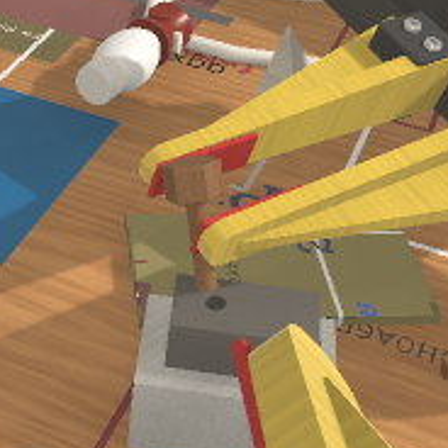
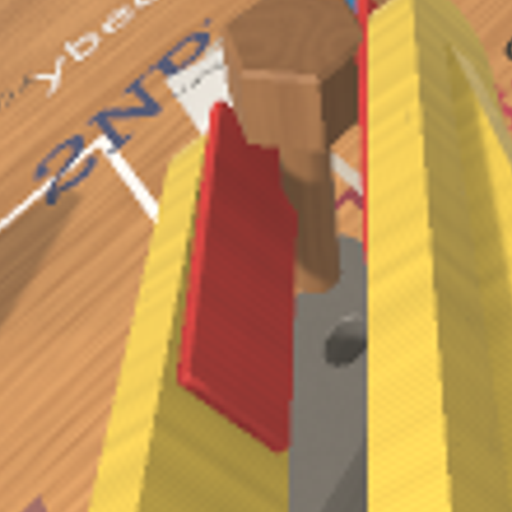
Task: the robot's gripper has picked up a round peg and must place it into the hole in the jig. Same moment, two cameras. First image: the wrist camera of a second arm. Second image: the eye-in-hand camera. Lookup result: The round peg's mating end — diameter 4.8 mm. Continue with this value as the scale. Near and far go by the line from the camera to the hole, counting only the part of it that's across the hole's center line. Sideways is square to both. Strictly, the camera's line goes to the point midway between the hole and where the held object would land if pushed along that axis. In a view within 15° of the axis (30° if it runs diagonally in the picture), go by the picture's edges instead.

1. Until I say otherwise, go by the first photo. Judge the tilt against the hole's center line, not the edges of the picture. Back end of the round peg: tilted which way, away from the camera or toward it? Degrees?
Away from the camera, 21°
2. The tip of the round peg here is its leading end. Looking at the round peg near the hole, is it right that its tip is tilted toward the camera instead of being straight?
Yes
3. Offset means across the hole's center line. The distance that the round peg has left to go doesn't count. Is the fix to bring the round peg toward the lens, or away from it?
Away from the lens, 2 mm.
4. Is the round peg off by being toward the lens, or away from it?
Toward the lens, 2 mm.
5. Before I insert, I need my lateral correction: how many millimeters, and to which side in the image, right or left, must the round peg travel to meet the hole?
2 mm, right
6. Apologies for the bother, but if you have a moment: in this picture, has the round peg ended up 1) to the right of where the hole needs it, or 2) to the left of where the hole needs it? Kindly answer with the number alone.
2
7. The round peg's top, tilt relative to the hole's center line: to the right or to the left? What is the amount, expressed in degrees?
left, 15 deg
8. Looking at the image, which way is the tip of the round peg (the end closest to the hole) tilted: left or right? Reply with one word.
right
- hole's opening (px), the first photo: (214,302)
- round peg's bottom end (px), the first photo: (207,287)
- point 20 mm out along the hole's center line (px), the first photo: (225,236)
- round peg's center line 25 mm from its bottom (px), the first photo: (193,182)
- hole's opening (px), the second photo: (346,340)
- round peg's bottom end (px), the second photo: (316,273)
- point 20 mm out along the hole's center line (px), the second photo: (240,201)
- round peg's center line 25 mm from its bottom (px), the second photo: (298,72)
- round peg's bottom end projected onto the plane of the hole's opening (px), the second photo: (346,313)
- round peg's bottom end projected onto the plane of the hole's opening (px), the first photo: (204,306)
